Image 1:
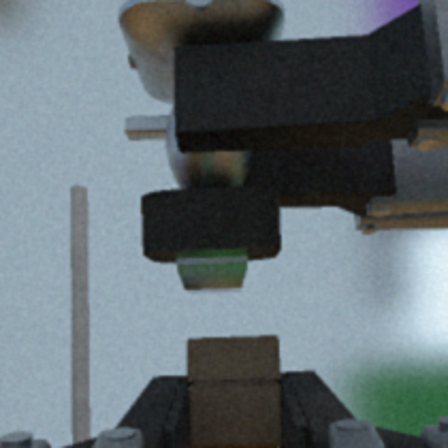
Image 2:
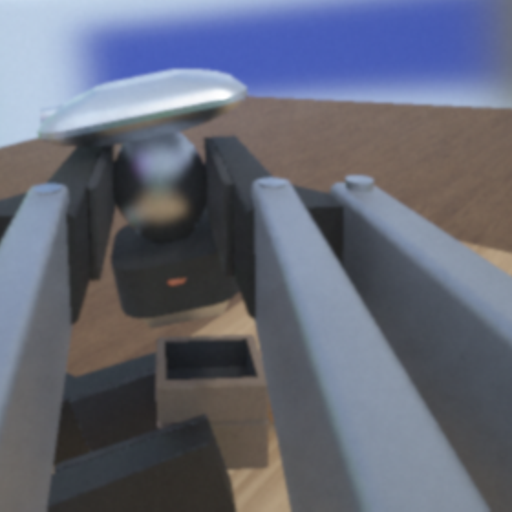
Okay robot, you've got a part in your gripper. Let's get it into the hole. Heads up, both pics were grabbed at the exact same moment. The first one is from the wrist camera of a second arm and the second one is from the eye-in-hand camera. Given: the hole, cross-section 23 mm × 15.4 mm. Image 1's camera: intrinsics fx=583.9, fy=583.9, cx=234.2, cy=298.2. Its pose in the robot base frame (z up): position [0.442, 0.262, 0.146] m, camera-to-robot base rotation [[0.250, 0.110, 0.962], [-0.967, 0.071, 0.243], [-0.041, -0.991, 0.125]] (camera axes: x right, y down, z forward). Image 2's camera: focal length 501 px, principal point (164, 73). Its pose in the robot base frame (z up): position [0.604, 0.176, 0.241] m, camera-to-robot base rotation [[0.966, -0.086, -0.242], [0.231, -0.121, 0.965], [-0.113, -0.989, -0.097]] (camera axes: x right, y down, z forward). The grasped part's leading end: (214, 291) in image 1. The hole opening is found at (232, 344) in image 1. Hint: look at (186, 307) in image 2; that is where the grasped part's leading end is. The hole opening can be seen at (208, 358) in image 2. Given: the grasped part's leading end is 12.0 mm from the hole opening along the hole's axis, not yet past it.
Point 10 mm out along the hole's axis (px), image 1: (231, 303)
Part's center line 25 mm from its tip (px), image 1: (210, 184)
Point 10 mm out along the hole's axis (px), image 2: (208, 322)
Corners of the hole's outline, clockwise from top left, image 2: (164, 341), (247, 338), (258, 377), (165, 380)
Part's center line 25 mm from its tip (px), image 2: (167, 219)
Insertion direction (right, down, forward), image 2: [0.02, 0.99, 0.10]
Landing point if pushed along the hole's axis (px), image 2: (187, 349)
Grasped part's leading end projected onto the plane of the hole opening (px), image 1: (216, 342)

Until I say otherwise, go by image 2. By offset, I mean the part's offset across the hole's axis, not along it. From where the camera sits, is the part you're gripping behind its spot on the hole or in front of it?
Behind

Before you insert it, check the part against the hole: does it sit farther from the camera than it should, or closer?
Farther

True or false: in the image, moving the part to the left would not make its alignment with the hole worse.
False

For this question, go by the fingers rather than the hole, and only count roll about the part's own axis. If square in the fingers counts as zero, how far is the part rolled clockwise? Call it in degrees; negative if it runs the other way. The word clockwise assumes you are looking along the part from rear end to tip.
0

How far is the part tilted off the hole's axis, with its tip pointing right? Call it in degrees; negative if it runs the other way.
10

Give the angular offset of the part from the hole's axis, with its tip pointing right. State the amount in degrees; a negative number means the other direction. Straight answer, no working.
10
